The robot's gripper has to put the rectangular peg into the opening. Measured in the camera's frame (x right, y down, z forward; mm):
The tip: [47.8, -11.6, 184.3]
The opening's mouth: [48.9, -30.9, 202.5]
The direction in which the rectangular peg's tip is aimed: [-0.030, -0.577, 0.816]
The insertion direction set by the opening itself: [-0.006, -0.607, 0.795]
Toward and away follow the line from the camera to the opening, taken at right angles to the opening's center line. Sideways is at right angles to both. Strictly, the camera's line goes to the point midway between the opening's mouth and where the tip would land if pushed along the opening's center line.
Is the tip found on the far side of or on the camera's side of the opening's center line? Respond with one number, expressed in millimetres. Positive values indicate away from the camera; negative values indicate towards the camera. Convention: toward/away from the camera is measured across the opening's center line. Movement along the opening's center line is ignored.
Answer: 3.3

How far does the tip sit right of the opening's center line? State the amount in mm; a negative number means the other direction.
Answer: -3.0

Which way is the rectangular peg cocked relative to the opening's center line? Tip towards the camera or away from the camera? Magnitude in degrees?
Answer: 1.2 degrees away

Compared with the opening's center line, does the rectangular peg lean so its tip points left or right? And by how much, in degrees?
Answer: 2.1 degrees left
